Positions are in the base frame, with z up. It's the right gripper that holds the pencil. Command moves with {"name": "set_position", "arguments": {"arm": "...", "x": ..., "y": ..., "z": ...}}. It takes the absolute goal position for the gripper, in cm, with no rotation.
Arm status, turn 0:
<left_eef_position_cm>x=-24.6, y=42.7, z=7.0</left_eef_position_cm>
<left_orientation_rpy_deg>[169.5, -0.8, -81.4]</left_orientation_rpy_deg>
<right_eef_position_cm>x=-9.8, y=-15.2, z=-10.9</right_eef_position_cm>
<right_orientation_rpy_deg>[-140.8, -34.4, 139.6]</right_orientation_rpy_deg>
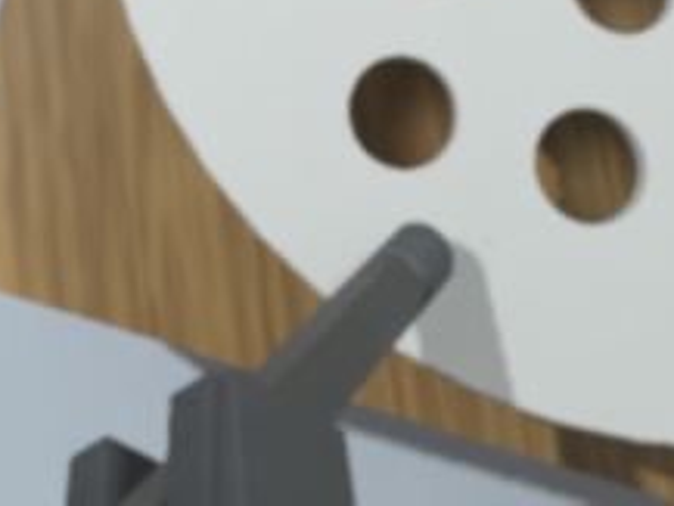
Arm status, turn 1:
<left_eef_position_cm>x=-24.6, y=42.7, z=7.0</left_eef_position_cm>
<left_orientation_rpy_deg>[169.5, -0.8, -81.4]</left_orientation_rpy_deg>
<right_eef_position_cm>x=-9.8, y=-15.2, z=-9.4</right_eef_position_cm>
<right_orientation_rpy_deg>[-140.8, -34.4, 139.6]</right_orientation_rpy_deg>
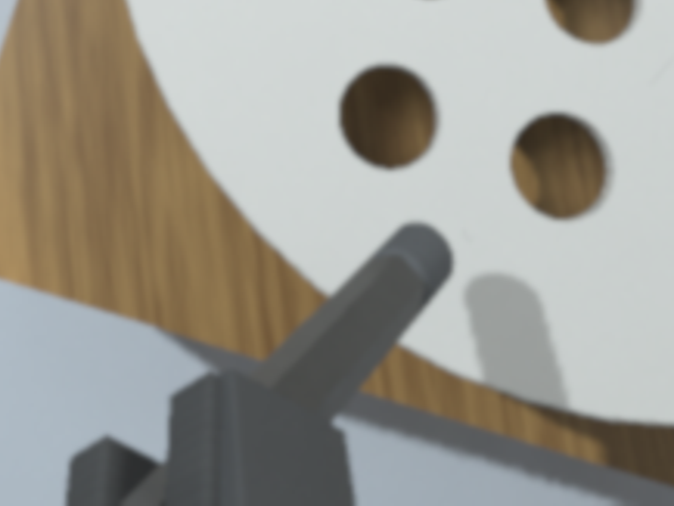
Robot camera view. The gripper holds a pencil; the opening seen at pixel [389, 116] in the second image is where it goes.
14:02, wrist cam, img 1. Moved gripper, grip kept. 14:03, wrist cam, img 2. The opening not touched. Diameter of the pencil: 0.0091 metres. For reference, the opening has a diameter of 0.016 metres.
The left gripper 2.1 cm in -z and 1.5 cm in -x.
{"name": "set_position", "arguments": {"arm": "left", "x": -26.1, "y": 42.7, "z": 4.9}}

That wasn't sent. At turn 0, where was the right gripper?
x=-9.8, y=-15.2, z=-10.9
